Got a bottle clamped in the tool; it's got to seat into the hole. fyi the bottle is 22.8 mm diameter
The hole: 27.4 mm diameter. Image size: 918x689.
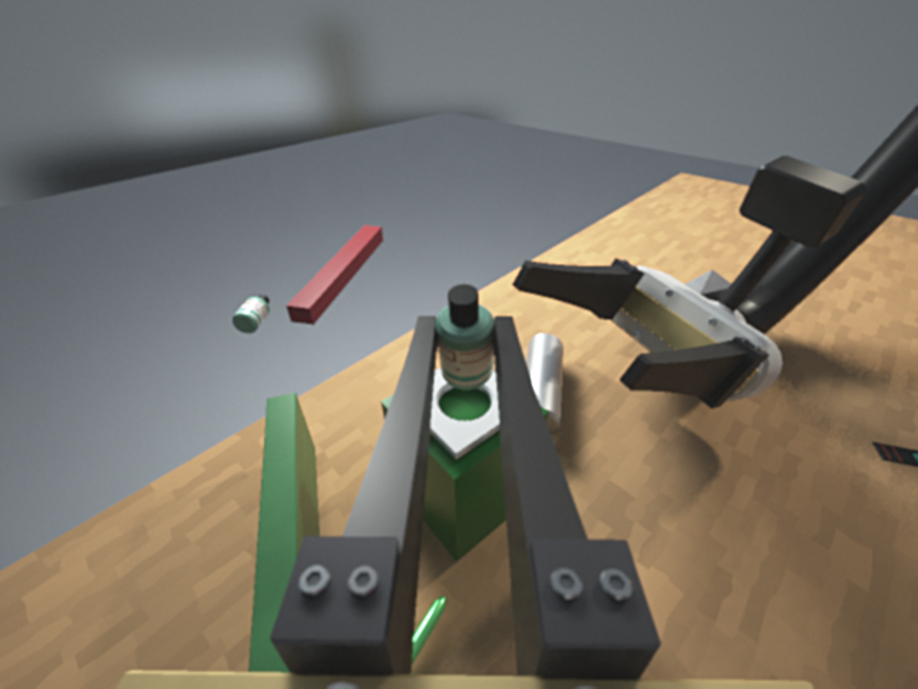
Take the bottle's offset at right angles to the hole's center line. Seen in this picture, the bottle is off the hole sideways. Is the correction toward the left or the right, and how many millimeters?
Toward the left, 1 mm

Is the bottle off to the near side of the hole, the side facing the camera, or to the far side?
near

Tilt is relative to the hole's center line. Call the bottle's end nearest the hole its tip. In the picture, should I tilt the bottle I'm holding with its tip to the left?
Yes

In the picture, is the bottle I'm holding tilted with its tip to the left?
No

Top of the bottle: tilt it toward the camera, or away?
Away
